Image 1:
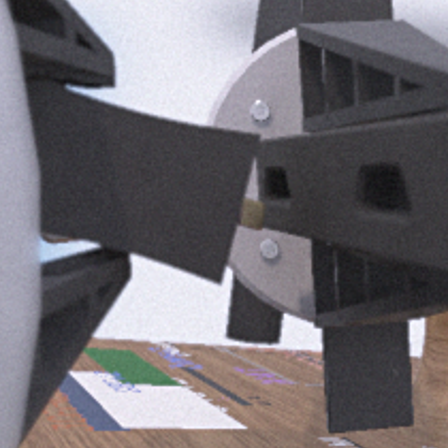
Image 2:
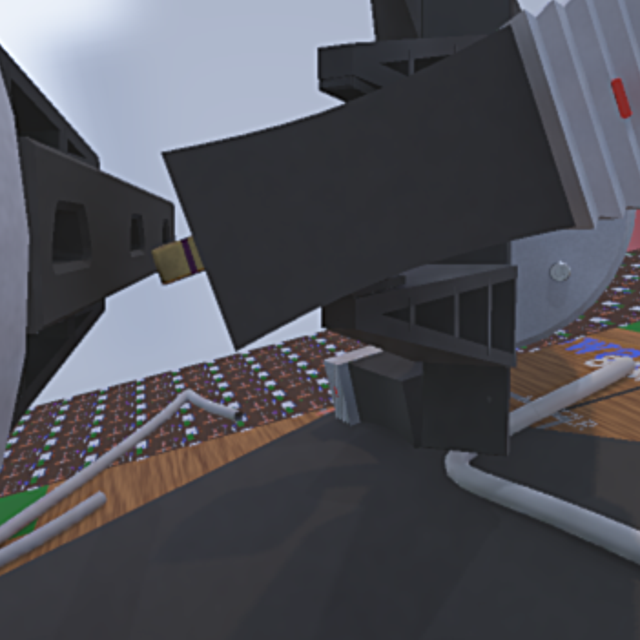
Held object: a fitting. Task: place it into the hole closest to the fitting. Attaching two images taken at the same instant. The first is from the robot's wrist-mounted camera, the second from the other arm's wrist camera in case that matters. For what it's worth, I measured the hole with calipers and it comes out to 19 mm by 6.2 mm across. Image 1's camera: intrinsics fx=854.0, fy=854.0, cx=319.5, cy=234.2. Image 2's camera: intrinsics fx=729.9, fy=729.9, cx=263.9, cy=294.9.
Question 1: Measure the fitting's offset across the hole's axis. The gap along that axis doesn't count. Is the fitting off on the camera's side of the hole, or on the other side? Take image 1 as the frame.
the camera's side
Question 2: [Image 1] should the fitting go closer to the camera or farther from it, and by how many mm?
farther from the camera, 15.2 mm
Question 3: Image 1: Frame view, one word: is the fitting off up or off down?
down
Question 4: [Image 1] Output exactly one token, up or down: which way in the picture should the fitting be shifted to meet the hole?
up
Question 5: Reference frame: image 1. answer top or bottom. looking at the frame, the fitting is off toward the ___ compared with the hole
bottom
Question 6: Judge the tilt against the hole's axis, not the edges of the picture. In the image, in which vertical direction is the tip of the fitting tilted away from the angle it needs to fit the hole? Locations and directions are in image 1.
Down
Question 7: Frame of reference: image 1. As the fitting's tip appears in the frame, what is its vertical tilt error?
Tip tilted down
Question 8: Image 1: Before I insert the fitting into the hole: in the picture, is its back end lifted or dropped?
Lifted
